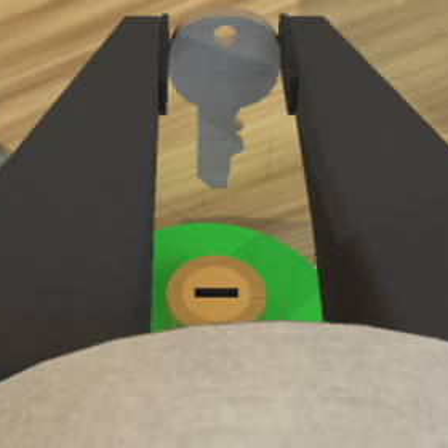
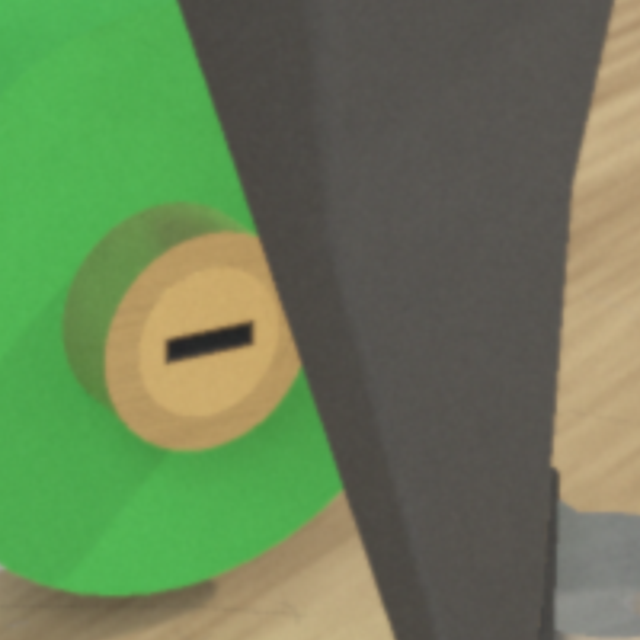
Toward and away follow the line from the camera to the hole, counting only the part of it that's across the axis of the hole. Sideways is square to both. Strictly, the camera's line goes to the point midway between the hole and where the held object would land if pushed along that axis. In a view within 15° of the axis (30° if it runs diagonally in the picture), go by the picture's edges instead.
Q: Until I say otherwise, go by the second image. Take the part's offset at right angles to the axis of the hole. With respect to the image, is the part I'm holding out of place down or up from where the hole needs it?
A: up
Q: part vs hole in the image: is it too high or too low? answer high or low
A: high
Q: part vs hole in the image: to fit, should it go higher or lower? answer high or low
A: low
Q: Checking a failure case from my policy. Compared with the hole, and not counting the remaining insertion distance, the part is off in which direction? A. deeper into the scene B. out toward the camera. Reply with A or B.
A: B
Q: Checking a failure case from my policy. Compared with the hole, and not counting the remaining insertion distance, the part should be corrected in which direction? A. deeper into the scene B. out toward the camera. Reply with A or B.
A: A
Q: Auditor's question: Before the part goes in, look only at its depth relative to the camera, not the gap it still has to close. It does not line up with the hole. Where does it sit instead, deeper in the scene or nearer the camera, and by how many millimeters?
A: Nearer the camera, 2.3 mm
